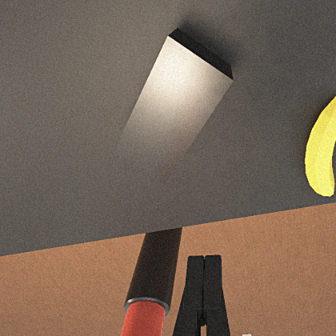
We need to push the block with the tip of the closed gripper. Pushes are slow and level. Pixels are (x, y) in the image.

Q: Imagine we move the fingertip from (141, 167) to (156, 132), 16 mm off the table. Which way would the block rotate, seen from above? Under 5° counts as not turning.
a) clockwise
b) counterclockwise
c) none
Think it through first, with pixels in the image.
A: In the image, it goes mostly up.
The center of mass is at (170, 111). Projected to the push's height, it's at (172, 107).
The push's line passes through the center of mass.
Pushing up, through the center of mass, slides it with almost no turn.
Answer: c
